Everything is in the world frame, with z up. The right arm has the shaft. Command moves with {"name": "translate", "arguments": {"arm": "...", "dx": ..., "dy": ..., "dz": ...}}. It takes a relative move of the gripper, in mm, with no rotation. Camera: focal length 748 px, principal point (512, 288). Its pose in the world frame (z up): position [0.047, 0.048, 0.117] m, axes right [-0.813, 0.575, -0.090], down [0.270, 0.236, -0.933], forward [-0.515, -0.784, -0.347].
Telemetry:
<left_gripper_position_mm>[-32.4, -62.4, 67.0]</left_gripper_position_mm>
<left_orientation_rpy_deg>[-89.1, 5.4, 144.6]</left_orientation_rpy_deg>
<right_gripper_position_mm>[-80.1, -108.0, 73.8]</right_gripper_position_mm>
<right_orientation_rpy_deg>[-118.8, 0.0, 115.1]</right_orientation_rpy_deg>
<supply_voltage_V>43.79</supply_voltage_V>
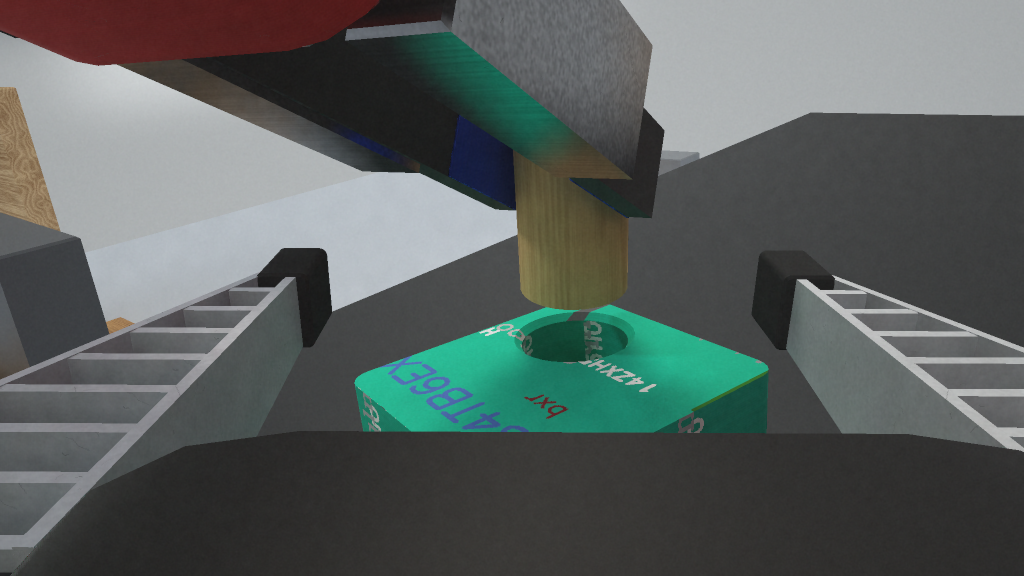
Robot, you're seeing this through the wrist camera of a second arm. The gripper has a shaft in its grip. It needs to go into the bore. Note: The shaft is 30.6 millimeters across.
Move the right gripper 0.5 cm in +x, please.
{"name": "translate", "arguments": {"arm": "right", "dx": 5.0, "dy": 0.0, "dz": 0.0}}
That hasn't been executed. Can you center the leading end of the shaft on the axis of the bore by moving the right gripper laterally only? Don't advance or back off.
{"name": "translate", "arguments": {"arm": "right", "dx": 1.7, "dy": 0.8, "dz": 0.0}}
